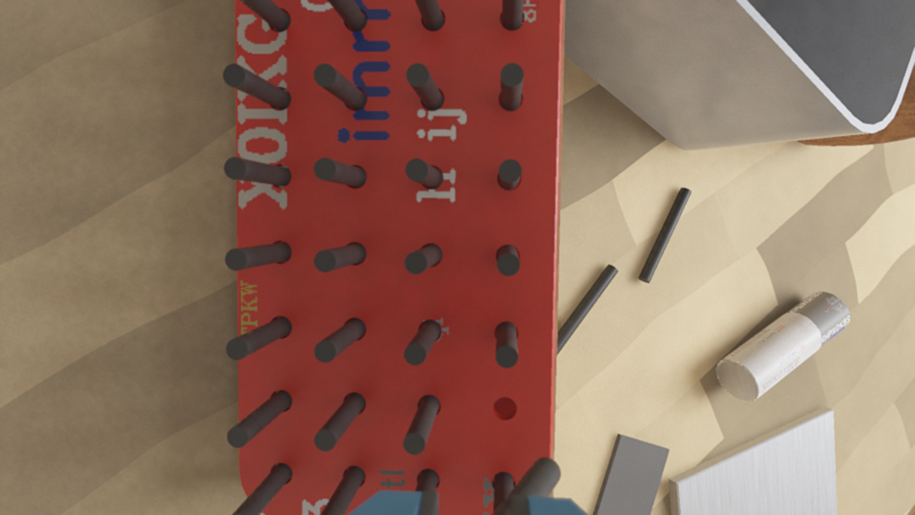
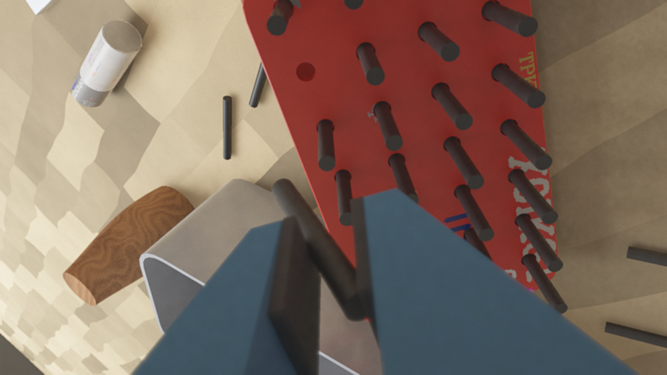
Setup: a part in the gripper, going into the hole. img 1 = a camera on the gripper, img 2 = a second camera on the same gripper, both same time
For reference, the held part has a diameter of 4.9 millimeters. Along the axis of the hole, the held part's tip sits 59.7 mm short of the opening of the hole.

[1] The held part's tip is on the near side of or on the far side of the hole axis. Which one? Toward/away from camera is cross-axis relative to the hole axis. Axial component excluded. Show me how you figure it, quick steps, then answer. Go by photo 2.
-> Photo 2: tip at [282, 189], hole at [305, 72]
Photo 1: tip at [546, 471], hole at [505, 408]
Let g be the gap along the axis, d the offset away from photo 2's camera, and s the offset to the right in photo 2
s ≈ -2.6 mm
In photo 2 it looks 24.7 mm out along the axis: 0.26 g + 0.97 d + 0.03 s = 24.7
In photo 1 it looks 10.0 mm out along the axis: 0.29 g - 0.85 d - 0.43 s = 10.0
Solving: g = 59.1 mm, d = 9.7 mm
=> Far side
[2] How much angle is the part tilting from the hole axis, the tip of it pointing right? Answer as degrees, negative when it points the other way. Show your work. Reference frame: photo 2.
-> Tip at [282, 189]
30 mm back along its center line: [328, 258]
If it were straight, that would be at [270, 280]
The difference has a component of 55.3 px right
At about 6.32 px/mm, that's 55.3 / 6.32 = 8.8 mm
Its rear end leans asin(8.8 / 30) = 17° that way, so its tip points left
=> -17
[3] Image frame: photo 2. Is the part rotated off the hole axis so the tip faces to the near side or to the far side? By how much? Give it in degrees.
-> Far side, 8°
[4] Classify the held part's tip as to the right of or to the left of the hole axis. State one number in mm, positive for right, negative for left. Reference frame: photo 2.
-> -2.6
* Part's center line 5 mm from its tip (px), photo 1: [538, 483]
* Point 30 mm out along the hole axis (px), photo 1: [505, 450]
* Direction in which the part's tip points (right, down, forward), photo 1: [0.39, -0.05, 0.92]
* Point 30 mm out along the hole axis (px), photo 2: [303, 102]
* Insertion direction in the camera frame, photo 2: [-0.03, -0.48, 0.88]
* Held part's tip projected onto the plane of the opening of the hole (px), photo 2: [294, 101]
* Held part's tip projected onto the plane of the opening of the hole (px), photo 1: [531, 379]
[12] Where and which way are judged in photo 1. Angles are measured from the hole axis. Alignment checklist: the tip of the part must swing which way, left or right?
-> left
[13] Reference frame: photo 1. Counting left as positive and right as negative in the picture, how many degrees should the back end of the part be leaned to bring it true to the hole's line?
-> -19°
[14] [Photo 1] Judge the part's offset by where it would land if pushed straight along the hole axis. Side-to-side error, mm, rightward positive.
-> 7.4 mm
